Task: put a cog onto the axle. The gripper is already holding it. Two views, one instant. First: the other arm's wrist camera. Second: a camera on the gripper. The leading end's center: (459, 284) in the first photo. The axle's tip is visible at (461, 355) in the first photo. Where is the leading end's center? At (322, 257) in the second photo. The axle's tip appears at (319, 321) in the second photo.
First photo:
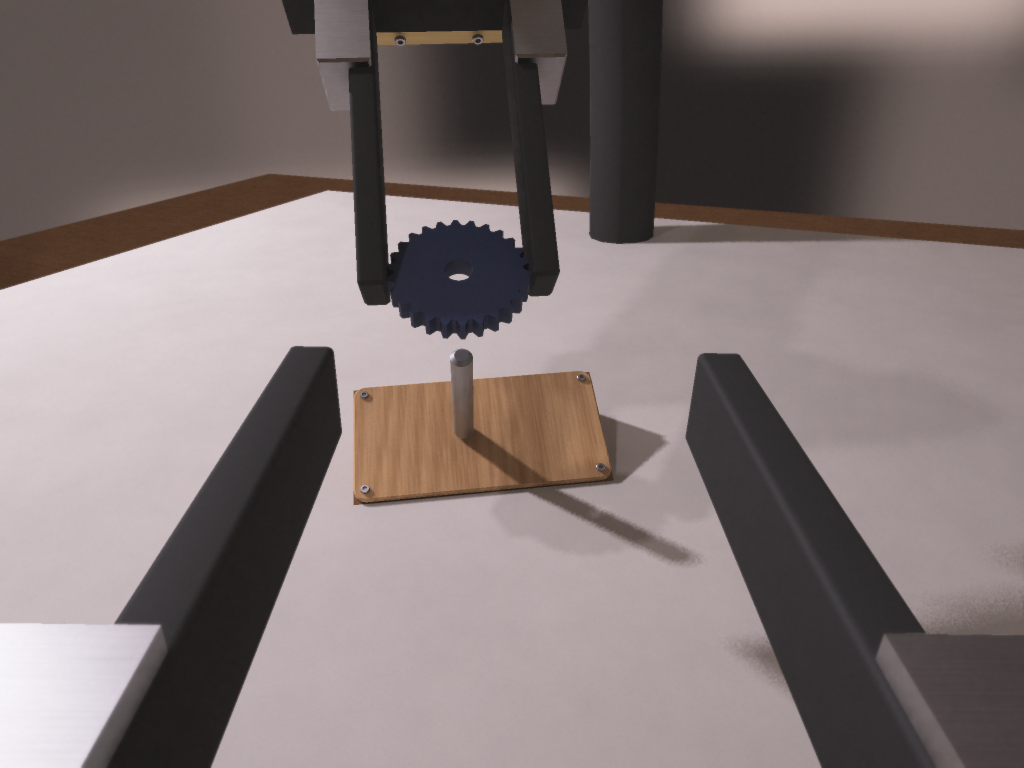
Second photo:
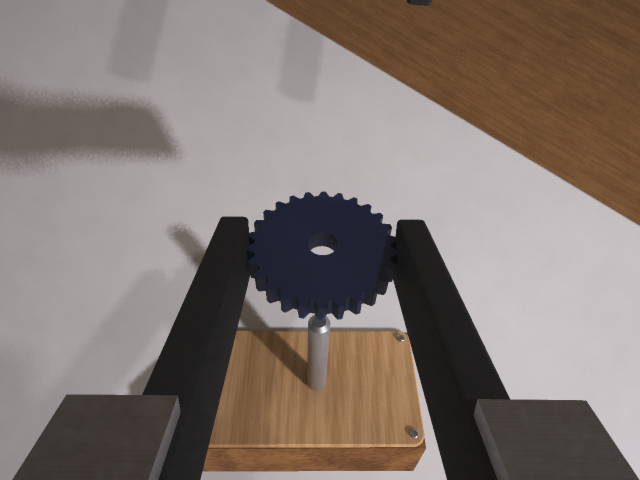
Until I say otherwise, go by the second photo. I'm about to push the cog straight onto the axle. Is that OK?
Yes. It's lined up and straight, so guide it straight on.
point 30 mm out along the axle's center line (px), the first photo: (460, 309)
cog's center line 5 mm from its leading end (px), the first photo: (458, 274)
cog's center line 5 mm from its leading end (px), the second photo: (322, 248)
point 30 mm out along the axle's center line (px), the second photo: (321, 280)
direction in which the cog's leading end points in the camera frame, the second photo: [-0.02, 0.65, 0.76]
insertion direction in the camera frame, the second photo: [-0.02, 0.66, 0.75]
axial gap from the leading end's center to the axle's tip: 44.4 mm
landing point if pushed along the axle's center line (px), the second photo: (319, 321)
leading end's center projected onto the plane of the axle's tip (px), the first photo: (461, 355)
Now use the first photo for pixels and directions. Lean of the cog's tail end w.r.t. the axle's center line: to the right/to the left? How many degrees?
0°
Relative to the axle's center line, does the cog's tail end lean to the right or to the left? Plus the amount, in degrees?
0°
